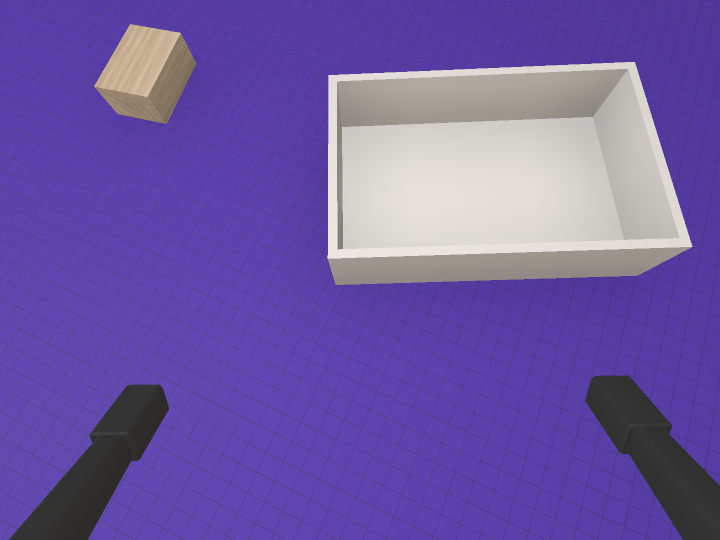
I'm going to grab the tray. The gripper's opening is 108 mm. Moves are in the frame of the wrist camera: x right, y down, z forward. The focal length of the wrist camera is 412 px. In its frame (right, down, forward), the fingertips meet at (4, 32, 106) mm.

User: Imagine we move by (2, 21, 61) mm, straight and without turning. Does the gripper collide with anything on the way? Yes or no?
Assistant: No

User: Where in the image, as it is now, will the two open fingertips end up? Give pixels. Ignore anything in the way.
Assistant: (242, 402) and (508, 398)
